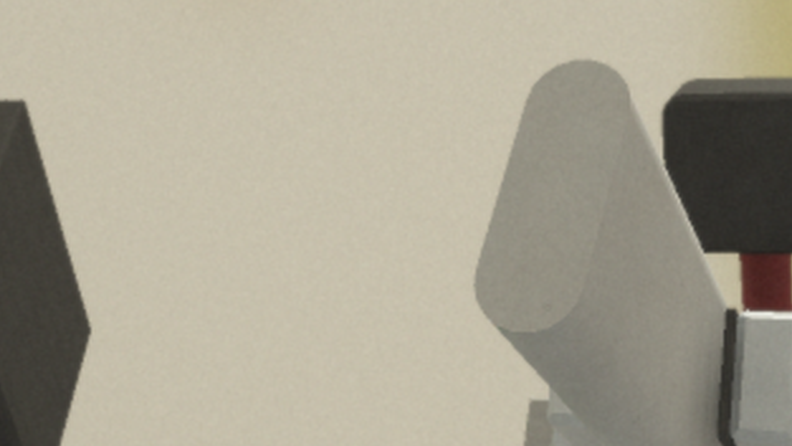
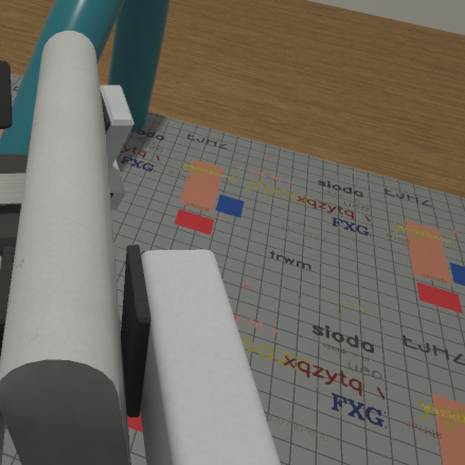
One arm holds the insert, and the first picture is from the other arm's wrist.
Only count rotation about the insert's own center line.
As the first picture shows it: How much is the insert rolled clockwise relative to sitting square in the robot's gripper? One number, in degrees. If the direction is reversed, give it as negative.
7.7
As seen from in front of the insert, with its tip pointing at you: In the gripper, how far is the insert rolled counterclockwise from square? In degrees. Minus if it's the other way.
-7.7
